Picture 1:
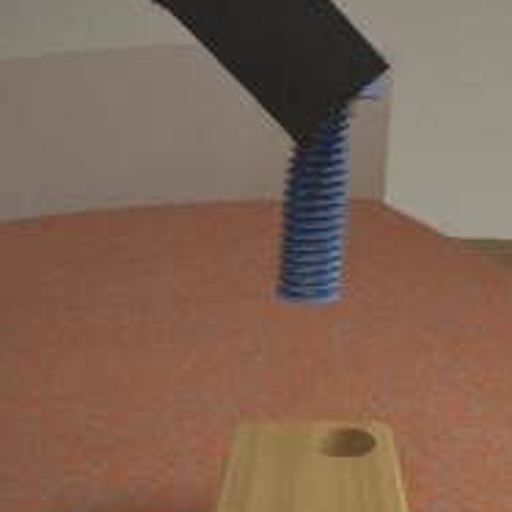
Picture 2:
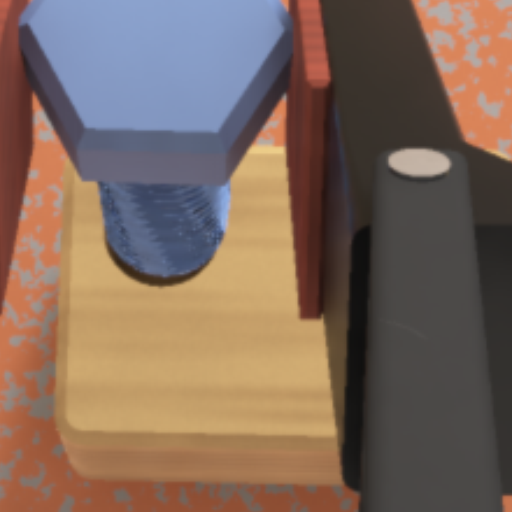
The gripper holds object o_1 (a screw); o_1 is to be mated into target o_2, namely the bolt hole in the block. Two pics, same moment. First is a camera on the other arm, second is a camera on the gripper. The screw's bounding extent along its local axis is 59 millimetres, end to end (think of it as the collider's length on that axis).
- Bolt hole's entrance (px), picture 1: (343, 442)
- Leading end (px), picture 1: (307, 296)
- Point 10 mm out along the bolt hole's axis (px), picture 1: (344, 408)
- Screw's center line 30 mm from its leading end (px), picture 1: (316, 172)
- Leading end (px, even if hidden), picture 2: (166, 219)
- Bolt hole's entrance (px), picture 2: (161, 229)
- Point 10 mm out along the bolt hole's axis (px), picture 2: (160, 210)
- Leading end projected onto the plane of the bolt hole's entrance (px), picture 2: (168, 293)
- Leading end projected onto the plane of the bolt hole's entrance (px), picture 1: (307, 444)

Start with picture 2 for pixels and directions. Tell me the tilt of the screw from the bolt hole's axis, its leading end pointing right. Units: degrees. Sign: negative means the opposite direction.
0

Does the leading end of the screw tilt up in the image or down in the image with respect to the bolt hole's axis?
Down

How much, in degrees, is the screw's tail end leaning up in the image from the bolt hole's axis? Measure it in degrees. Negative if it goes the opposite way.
+3

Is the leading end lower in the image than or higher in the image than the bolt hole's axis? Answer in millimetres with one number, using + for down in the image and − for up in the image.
+9.7

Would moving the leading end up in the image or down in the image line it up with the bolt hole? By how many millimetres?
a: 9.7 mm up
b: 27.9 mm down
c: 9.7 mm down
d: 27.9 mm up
a
